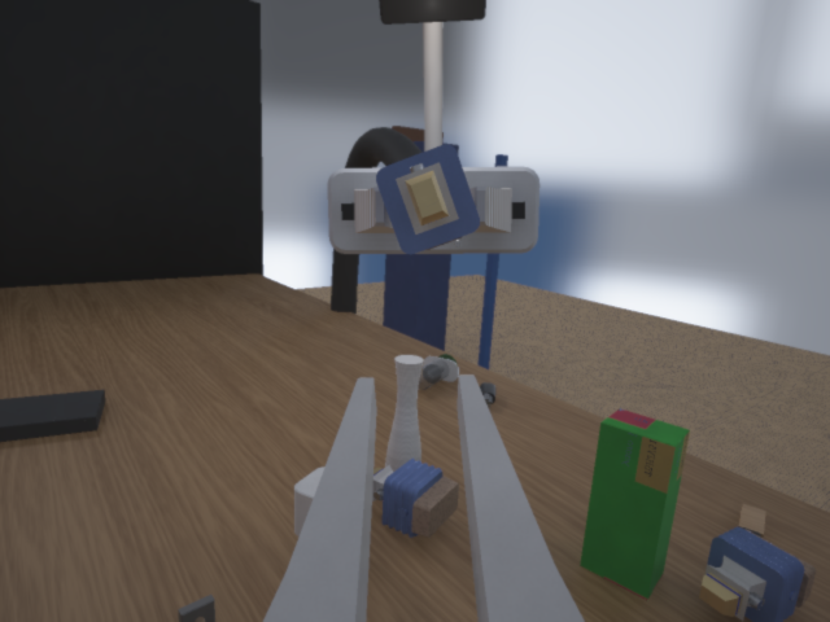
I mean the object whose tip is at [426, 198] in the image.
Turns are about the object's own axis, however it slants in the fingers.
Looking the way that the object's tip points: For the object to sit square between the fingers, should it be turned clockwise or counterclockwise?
Counterclockwise
